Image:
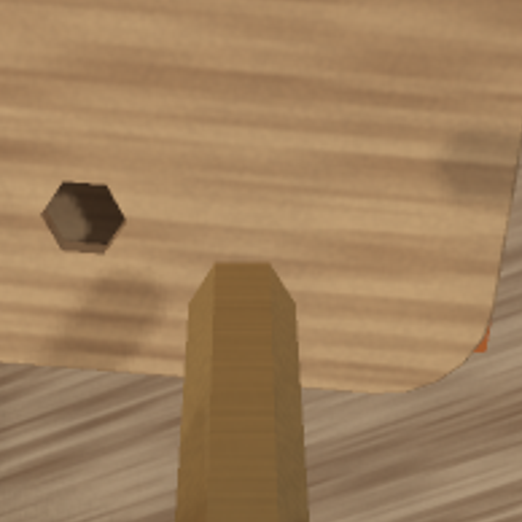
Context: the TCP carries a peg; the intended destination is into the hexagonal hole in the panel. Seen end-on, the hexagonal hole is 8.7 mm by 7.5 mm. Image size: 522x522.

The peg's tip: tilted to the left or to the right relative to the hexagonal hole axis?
Left
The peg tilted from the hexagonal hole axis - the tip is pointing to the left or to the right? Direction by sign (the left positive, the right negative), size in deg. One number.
3
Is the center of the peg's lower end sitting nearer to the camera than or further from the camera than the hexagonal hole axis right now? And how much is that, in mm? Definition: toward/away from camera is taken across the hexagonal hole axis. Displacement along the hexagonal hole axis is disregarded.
Nearer, 10.6 mm
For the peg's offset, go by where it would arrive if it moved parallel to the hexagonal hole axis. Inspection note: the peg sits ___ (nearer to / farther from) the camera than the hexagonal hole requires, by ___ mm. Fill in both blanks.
Nearer to, 10.6 mm
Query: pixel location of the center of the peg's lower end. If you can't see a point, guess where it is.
(242, 300)
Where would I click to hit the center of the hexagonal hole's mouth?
(83, 218)
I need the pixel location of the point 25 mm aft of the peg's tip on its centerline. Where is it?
(242, 483)
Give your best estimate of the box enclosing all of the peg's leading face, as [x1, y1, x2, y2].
[198, 264, 285, 335]
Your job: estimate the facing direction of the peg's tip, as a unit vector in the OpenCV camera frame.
[0.00, -0.50, 0.87]
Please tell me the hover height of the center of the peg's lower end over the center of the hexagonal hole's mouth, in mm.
31.9 mm
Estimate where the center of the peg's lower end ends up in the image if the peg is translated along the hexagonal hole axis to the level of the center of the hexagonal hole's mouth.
(256, 156)
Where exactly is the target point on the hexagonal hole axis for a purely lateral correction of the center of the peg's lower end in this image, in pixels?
(31, 372)
